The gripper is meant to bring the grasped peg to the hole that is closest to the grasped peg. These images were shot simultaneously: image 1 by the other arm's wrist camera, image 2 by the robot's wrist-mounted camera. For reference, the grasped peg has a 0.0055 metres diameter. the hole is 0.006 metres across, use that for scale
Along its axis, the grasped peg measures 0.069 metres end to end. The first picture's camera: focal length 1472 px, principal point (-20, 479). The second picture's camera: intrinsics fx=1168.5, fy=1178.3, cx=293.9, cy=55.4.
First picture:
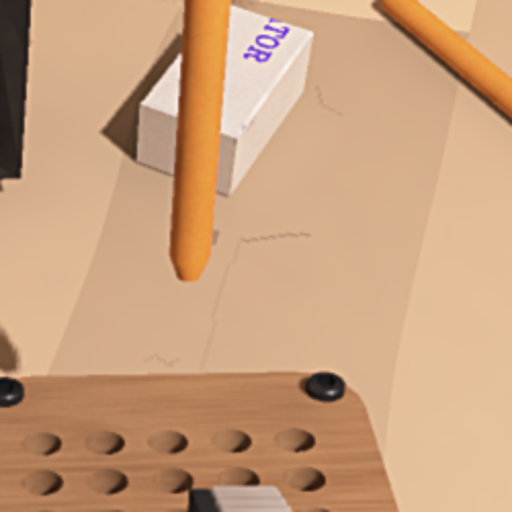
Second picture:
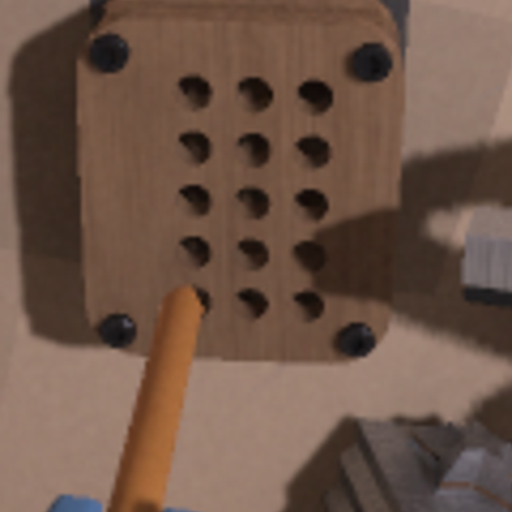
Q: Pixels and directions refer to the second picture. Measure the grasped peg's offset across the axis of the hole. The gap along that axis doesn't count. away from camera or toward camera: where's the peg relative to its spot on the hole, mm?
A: toward camera, 2 mm
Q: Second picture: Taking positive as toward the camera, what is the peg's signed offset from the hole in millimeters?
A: +2 mm
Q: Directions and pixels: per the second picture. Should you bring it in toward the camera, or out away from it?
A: Out away from it
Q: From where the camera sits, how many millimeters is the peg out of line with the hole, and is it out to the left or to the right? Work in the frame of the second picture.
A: 2 mm, to the right
